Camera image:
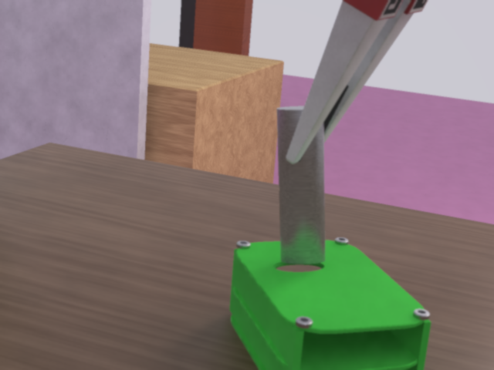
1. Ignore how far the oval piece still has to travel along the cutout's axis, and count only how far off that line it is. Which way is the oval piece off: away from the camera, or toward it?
away

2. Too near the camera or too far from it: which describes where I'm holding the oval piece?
Too far from it.

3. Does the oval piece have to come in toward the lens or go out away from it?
in

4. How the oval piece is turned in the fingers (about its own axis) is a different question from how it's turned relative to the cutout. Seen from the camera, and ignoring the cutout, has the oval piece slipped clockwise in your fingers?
No

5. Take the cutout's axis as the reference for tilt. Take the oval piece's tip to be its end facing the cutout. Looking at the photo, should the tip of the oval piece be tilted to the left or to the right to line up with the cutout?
To the left.

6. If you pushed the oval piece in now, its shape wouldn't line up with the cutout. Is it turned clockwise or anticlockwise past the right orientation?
It's turned clockwise past it.

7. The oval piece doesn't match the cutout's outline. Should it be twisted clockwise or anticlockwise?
anticlockwise

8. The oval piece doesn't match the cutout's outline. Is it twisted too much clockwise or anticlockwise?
clockwise

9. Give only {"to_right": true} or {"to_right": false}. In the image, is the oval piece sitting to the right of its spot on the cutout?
{"to_right": true}
